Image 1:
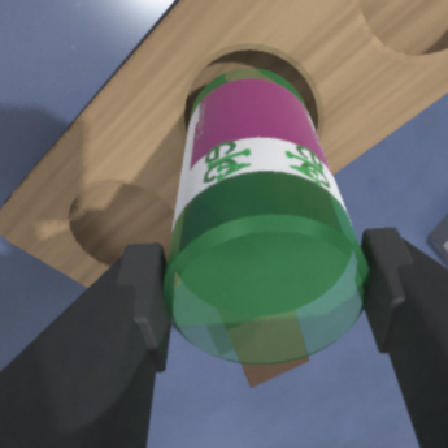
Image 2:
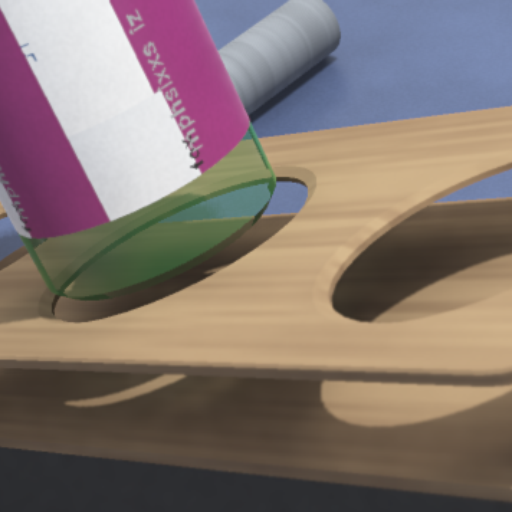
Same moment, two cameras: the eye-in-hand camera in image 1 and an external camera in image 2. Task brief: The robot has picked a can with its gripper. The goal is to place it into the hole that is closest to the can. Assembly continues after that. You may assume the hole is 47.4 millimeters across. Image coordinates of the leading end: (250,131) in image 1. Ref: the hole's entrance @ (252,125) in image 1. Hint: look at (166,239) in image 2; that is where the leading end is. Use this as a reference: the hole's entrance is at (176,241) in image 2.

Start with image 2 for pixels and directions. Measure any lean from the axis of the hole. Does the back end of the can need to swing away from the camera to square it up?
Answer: Yes

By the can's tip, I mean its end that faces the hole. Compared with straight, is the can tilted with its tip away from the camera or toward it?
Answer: It's tilted with its tip away from the camera.

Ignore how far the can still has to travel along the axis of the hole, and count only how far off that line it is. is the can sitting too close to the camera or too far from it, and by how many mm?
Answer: too far from the camera, 1 mm

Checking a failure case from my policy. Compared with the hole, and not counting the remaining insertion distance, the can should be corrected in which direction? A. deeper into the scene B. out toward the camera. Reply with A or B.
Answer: B

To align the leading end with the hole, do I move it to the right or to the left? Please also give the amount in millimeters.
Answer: 1 mm right

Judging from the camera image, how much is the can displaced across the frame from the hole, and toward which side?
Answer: 1 mm toward the left
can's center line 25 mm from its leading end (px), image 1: (253,164)
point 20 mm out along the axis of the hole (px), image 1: (252,151)
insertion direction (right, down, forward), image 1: [-0.06, -0.70, 0.71]
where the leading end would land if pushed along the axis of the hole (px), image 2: (168,243)
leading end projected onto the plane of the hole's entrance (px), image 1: (250,129)
